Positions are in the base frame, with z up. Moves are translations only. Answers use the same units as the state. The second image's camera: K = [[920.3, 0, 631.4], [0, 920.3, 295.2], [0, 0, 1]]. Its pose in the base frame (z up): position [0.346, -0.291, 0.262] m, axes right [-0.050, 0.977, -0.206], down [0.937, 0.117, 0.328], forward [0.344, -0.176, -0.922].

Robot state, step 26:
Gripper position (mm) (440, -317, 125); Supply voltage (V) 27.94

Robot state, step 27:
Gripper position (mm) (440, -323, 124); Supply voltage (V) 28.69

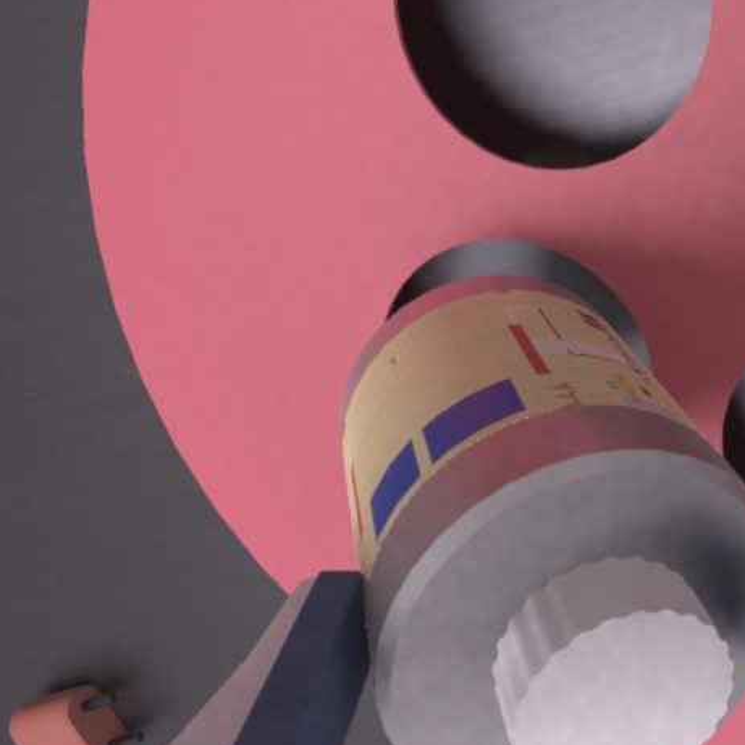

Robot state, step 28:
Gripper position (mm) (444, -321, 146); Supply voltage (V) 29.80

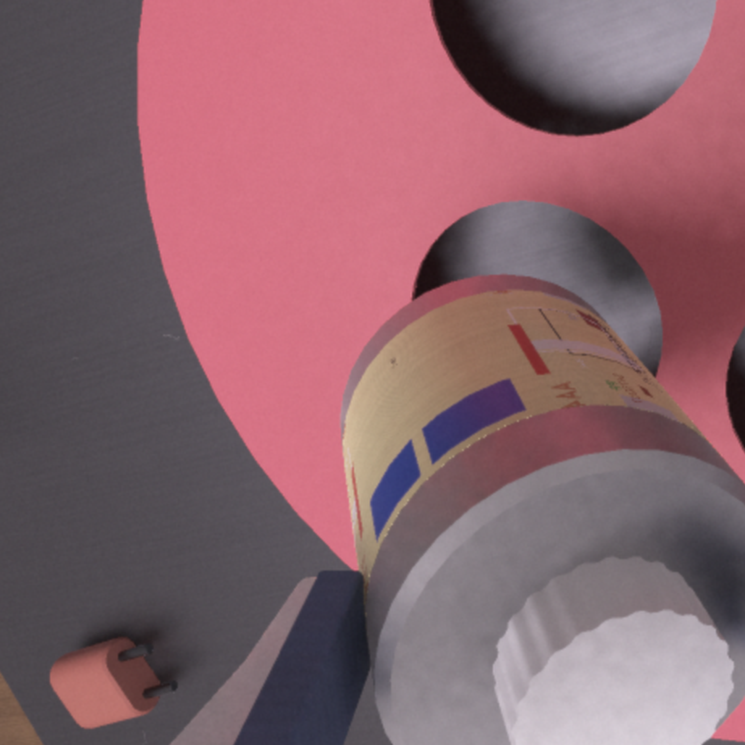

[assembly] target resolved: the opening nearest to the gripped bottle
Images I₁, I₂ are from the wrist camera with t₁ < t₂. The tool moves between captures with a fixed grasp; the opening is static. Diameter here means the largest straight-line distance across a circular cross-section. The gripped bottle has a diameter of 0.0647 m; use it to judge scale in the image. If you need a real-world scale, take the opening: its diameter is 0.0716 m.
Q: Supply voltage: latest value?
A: 29.80 V
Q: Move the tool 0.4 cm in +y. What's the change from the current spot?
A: (0, 4, 0)
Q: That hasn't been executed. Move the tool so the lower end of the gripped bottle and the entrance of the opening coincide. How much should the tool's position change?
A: (0, -5, -47)
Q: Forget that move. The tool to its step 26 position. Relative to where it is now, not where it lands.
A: (-4, 4, -21)
